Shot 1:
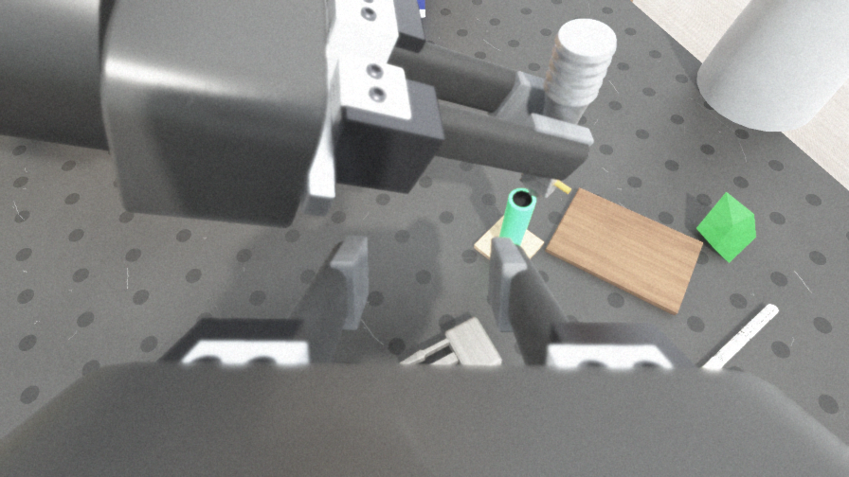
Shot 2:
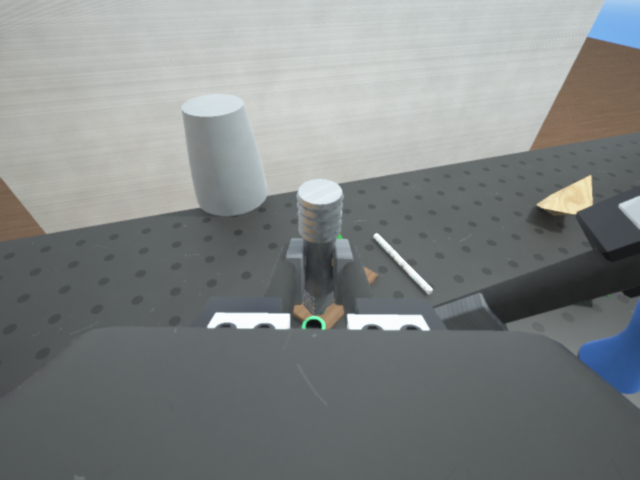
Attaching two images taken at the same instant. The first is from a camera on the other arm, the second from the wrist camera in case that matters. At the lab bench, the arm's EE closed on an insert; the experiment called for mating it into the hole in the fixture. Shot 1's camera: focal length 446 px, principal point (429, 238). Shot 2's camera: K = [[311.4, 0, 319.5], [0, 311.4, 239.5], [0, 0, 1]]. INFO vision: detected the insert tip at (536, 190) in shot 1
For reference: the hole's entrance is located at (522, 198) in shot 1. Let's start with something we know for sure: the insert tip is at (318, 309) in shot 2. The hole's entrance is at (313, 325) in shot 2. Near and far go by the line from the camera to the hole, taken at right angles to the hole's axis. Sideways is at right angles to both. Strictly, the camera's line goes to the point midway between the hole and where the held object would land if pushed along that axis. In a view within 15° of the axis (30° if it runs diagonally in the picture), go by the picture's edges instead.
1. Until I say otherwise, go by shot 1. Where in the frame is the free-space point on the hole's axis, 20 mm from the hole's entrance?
(530, 171)

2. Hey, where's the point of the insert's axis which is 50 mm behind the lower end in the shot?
(565, 101)

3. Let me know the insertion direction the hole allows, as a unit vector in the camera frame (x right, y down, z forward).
[0.02, 0.48, 0.88]

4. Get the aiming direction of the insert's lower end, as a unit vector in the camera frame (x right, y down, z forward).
[0.02, 0.48, 0.88]

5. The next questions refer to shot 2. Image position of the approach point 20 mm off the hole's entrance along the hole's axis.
(313, 303)

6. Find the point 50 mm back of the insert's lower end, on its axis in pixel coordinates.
(319, 239)

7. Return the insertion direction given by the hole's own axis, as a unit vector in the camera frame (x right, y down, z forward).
[-0.01, 0.73, 0.69]

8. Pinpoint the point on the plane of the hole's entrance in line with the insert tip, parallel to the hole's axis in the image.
(318, 319)

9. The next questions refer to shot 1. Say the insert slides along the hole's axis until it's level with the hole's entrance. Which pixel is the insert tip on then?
(532, 202)

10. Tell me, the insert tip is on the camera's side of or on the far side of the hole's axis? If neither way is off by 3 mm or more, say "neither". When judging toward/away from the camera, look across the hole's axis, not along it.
neither

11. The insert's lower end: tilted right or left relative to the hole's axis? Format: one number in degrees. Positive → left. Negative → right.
0

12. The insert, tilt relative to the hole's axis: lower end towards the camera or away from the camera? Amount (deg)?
0 deg

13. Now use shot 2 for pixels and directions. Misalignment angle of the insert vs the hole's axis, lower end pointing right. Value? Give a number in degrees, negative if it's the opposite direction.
0
